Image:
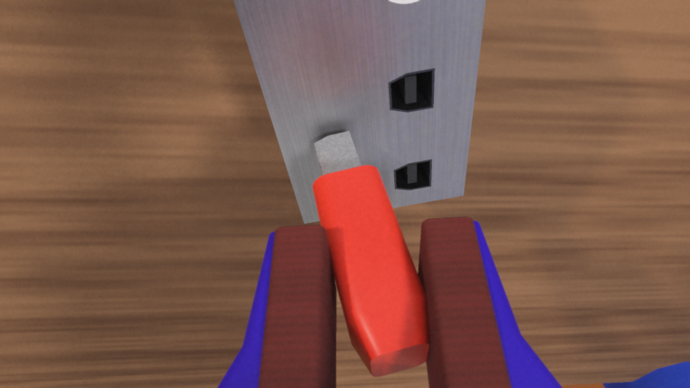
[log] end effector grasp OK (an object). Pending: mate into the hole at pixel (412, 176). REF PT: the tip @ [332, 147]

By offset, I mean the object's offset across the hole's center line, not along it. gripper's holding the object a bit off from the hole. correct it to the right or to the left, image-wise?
to the right
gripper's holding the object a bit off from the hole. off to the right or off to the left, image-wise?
to the left
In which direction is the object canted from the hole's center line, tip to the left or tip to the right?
Left
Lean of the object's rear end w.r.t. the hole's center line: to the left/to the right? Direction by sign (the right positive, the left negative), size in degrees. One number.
6
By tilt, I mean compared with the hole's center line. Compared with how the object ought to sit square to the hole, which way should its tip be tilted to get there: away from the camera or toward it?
Away from the camera
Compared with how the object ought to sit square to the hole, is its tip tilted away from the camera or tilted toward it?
Toward it
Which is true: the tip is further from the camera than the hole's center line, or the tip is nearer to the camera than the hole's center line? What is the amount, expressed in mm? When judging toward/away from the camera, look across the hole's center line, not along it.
16.8 mm nearer
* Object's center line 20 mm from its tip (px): [357, 226]
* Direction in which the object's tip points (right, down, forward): [-0.24, -0.77, 0.59]
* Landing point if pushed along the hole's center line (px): [331, 141]
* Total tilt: 7 degrees
